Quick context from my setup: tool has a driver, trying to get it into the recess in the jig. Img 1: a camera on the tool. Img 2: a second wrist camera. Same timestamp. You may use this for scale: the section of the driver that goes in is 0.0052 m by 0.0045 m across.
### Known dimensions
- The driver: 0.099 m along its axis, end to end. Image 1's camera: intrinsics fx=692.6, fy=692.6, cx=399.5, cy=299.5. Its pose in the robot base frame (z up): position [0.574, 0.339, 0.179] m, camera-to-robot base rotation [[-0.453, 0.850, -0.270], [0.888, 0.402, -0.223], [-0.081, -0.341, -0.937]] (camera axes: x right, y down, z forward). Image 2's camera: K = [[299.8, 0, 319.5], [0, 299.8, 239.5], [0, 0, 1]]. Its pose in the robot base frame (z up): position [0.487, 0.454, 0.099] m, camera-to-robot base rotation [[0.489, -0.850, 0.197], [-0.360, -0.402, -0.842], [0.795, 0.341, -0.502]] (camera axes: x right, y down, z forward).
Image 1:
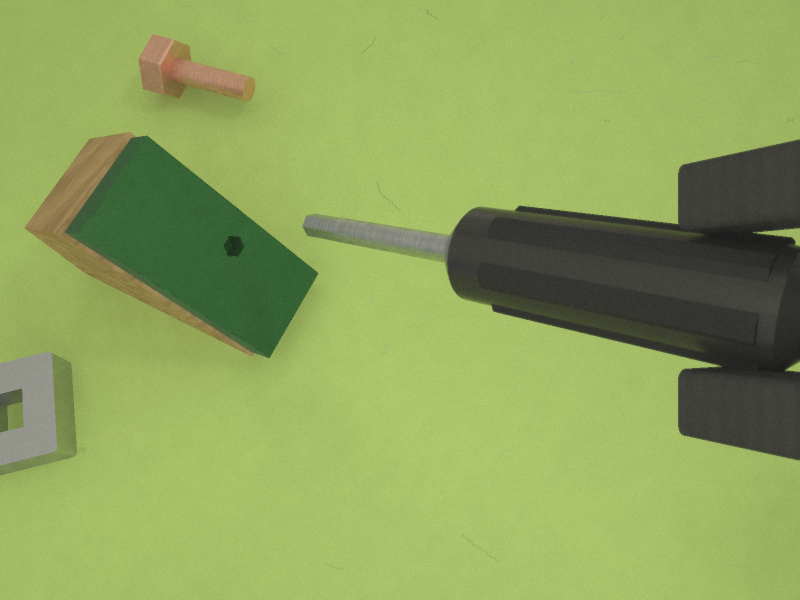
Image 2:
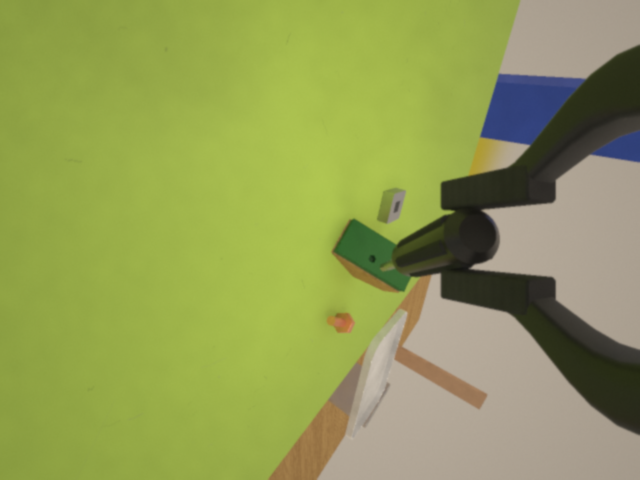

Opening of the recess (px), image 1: (234, 246)
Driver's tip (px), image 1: (310, 224)
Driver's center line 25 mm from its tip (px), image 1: (394, 239)
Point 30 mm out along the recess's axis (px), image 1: (301, 254)
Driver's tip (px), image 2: (383, 267)
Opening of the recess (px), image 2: (372, 258)
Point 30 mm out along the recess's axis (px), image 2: (390, 256)
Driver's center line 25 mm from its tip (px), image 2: (396, 262)
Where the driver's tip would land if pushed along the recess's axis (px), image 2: (367, 268)
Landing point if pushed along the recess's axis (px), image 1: (248, 220)
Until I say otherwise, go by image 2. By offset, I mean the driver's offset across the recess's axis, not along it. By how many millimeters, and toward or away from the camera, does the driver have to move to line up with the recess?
4.1 mm away from the camera.
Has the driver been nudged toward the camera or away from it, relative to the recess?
Toward it
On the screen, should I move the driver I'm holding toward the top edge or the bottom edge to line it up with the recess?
top
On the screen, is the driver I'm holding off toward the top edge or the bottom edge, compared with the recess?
bottom
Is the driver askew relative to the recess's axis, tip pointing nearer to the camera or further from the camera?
Further
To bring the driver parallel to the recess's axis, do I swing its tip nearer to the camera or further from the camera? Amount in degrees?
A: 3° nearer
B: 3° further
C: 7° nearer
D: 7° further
C
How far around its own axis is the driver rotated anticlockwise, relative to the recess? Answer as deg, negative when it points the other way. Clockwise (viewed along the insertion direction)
14
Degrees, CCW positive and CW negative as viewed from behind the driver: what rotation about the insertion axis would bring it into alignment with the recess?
-14°
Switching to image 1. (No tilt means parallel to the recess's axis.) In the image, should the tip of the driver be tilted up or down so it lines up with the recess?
down
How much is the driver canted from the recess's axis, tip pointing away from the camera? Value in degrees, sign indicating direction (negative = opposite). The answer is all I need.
-7
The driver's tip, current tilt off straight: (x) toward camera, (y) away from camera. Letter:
x
